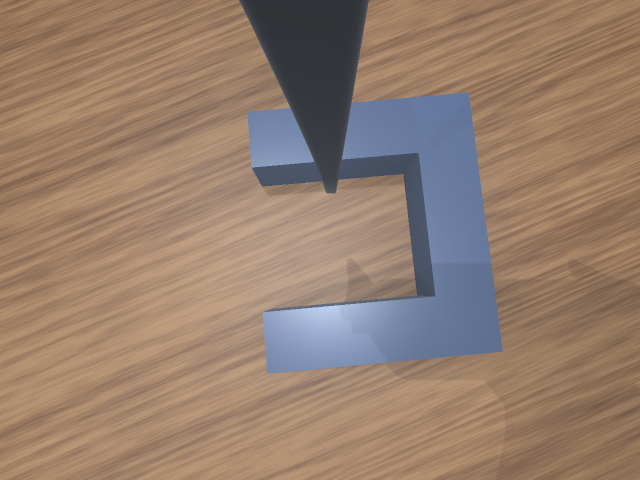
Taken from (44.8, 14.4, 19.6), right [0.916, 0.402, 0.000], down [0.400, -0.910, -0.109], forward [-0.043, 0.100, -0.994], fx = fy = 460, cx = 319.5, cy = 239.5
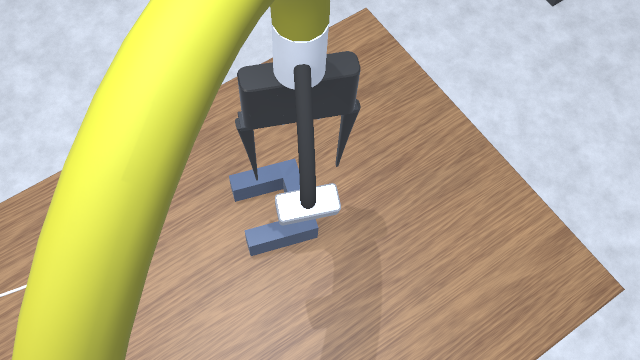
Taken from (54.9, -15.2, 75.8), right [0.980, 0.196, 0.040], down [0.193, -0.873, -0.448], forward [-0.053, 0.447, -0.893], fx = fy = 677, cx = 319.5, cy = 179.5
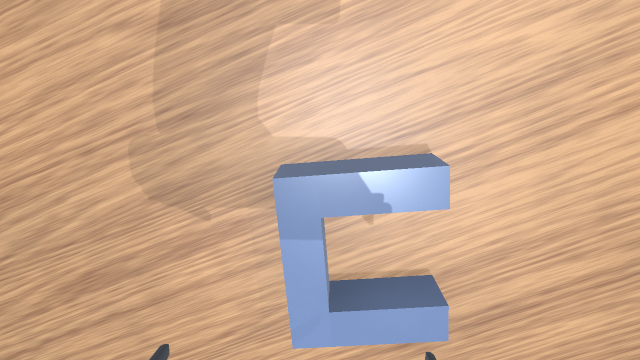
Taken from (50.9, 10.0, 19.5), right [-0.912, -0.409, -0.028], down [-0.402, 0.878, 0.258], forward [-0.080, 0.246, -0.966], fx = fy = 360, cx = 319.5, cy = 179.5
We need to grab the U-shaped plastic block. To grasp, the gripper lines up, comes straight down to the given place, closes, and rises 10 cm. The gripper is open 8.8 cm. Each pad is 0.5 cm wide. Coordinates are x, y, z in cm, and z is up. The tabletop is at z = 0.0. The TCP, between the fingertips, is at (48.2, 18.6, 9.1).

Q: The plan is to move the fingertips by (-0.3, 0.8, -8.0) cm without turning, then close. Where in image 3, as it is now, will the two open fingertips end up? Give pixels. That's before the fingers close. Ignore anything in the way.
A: (231, 261) and (387, 265)

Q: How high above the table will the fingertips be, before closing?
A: 1.1 cm

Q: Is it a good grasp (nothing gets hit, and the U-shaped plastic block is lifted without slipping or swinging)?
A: Yes.

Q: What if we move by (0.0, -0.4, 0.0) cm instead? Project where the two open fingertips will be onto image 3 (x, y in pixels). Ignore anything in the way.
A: (172, 341) and (430, 349)

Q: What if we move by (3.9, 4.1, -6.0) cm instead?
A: (124, 299) and (290, 304)
